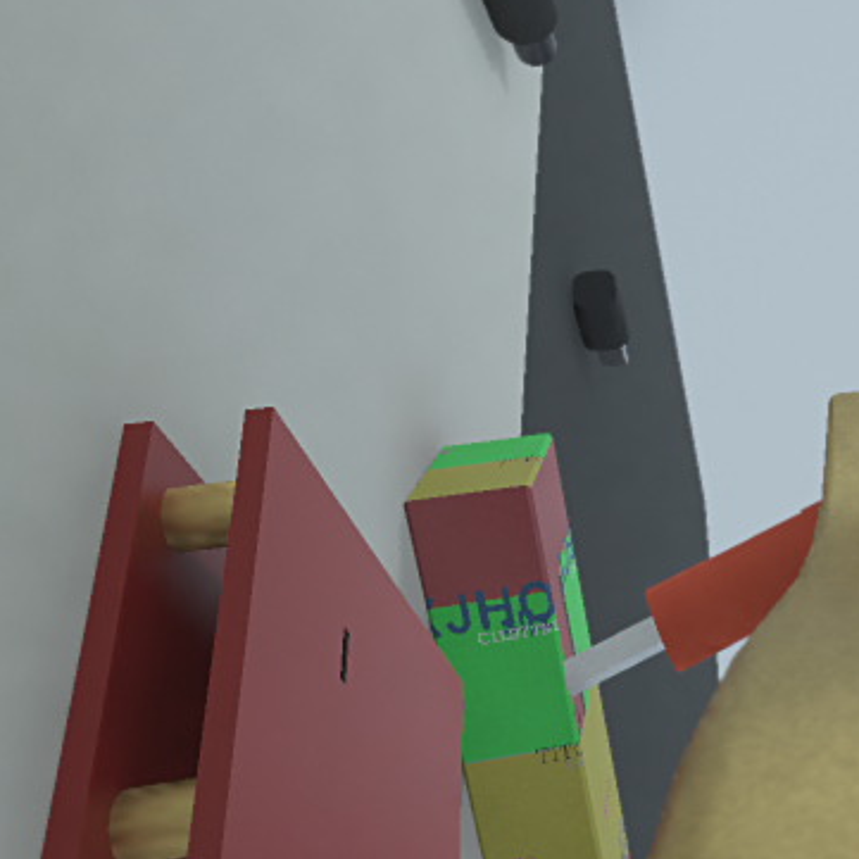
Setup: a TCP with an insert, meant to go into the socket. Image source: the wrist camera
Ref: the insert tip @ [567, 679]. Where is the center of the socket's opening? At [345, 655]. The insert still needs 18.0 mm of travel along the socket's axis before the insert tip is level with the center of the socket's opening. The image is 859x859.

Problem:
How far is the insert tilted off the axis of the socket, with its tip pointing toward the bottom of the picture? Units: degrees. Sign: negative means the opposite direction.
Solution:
18.8
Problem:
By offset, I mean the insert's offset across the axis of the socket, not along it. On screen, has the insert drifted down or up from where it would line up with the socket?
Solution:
Down
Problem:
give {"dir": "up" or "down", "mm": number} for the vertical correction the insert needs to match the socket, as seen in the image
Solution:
{"dir": "up", "mm": 4.7}
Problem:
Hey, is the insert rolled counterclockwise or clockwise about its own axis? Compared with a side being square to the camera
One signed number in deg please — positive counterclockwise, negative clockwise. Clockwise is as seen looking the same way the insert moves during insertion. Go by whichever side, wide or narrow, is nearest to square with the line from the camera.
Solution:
32.1
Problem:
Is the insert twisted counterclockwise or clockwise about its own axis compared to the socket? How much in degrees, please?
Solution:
Clockwise, 30.0°
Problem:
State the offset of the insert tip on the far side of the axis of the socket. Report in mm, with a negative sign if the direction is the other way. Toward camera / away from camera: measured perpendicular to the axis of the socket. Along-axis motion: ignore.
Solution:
-5.3
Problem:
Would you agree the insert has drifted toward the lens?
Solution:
Yes
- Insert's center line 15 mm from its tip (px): [738, 591]
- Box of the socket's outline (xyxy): [341, 628, 348, 682]
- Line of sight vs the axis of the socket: 72.5°
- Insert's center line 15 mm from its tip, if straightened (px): [755, 648]
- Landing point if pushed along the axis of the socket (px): [327, 717]
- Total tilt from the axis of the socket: 18.8°
